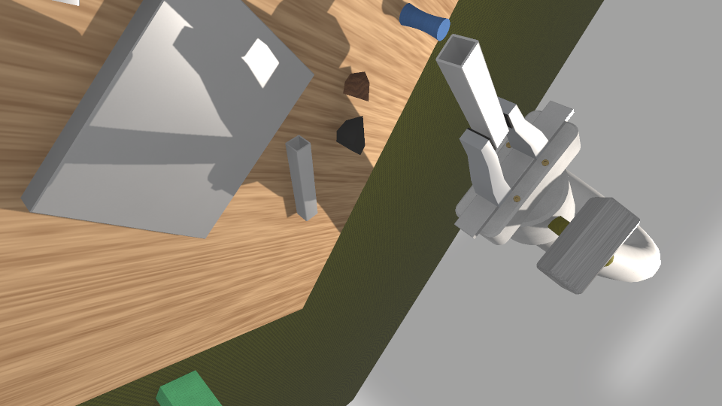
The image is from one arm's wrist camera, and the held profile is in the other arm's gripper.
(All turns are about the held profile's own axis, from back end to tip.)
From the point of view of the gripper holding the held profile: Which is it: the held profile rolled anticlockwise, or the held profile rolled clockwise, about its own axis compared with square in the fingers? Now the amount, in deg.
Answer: clockwise, 5°
